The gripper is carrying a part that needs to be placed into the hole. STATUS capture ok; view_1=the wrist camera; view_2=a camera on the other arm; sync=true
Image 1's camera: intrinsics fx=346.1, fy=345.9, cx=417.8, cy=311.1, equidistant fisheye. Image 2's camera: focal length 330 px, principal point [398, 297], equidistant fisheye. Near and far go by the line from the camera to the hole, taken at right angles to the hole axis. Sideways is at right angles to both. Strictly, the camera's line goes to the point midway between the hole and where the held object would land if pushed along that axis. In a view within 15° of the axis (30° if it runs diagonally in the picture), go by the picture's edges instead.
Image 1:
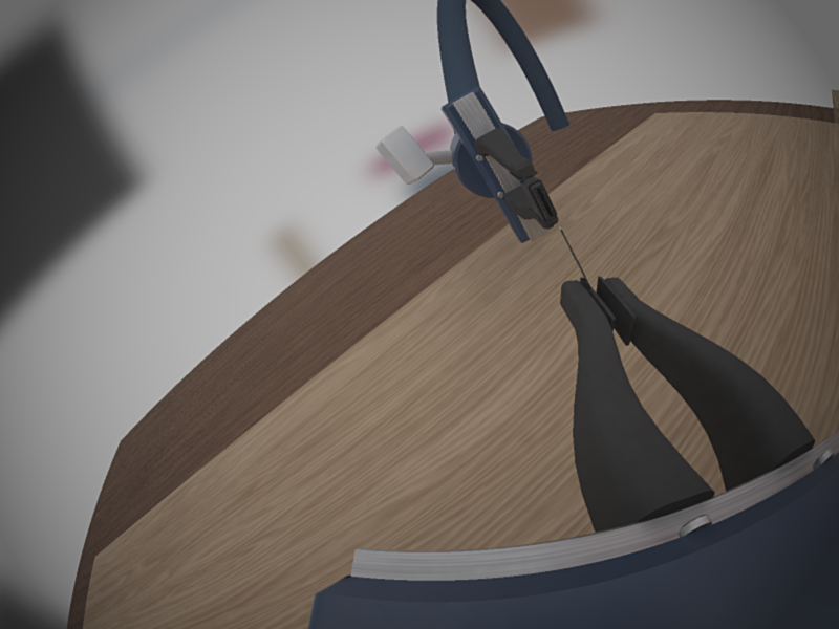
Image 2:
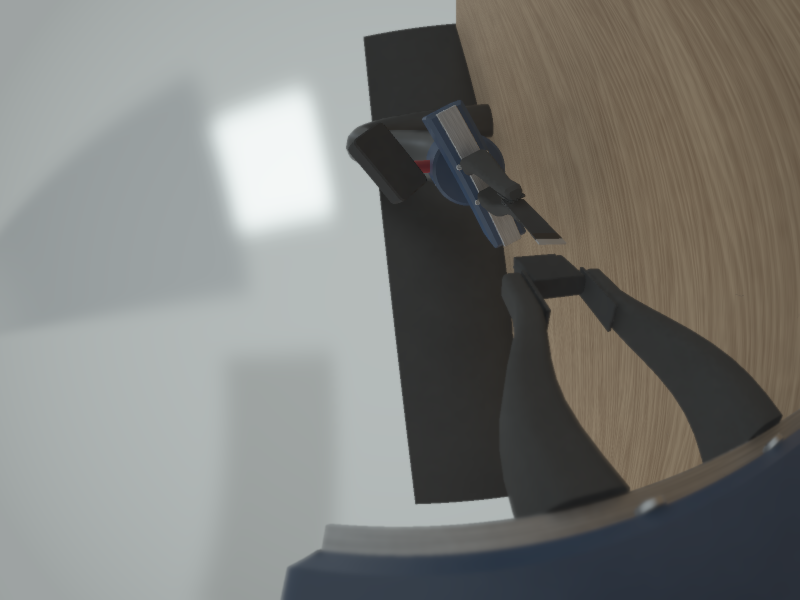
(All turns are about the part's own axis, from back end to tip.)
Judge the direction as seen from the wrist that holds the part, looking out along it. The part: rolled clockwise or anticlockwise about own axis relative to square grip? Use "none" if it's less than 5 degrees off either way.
Anticlockwise
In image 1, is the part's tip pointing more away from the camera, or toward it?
Away
